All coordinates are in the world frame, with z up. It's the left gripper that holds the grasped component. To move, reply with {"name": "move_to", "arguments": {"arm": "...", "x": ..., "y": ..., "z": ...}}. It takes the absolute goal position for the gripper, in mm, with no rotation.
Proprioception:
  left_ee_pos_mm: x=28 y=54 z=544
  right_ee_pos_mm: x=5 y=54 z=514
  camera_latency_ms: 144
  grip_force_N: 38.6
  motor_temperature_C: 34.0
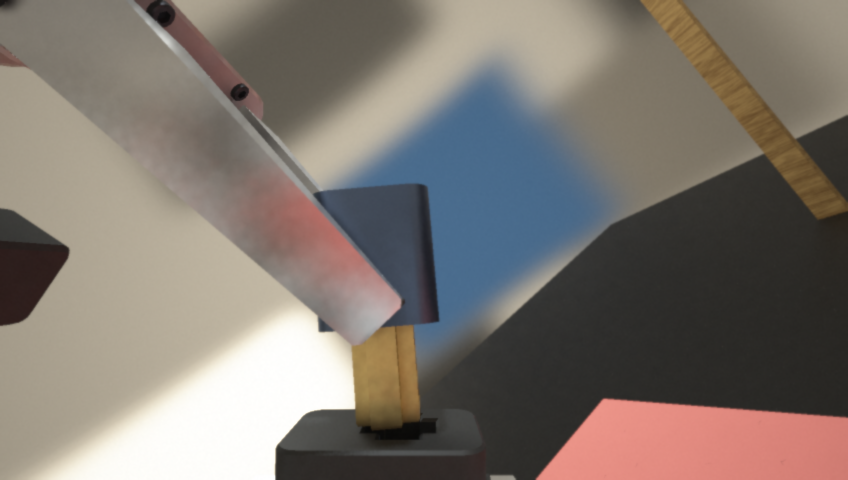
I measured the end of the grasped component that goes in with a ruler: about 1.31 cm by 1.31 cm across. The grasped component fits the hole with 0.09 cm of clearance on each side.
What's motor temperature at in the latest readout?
34.0 C
